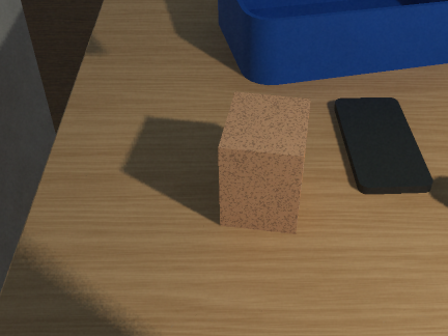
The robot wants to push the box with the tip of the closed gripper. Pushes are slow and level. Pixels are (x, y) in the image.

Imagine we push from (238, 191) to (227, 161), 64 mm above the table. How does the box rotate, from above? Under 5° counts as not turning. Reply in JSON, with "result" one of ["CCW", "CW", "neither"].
{"result": "CW"}
